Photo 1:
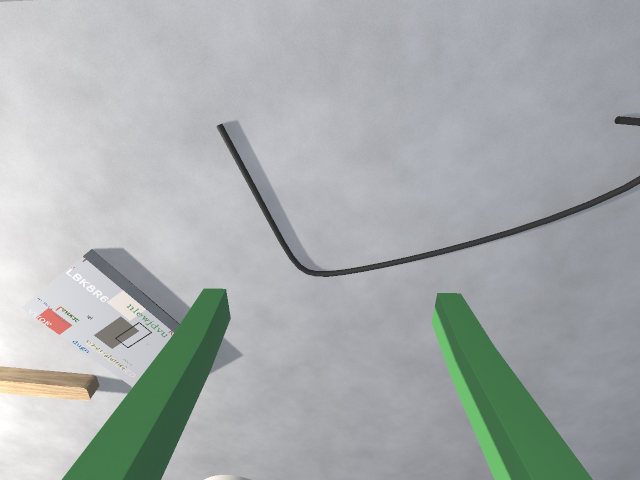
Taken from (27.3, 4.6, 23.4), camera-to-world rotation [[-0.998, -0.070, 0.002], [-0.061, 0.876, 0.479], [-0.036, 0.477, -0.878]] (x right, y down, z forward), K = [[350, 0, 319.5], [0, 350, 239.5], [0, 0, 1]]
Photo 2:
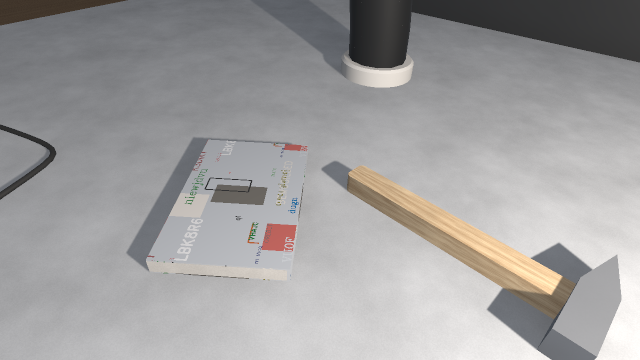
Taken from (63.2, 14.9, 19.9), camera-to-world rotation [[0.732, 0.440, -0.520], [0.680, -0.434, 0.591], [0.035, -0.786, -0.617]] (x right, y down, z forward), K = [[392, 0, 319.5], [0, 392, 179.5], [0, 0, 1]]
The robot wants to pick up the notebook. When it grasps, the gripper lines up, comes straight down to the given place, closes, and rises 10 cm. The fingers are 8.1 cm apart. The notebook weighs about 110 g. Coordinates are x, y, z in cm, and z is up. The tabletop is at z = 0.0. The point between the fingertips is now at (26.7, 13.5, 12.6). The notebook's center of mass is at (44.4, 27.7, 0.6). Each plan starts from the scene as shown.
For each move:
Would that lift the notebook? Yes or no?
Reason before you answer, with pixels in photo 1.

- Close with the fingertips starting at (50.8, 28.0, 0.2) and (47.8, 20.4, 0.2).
Open fingertips: (53, 325) and (61, 256)
Their height above the table: 0.2 cm
Way in: clear.
The fingers overlap it by 0.9 cm from their tips.
They meet a corner or a slope.
That's too steep for friction to hold.
Answer: No

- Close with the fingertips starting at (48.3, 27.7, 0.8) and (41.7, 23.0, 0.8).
Open fingertips: (75, 329) and (139, 292)
Their height above the table: 0.8 cm
Way in: a finger hits the notebook at (59, 330).
Answer: No
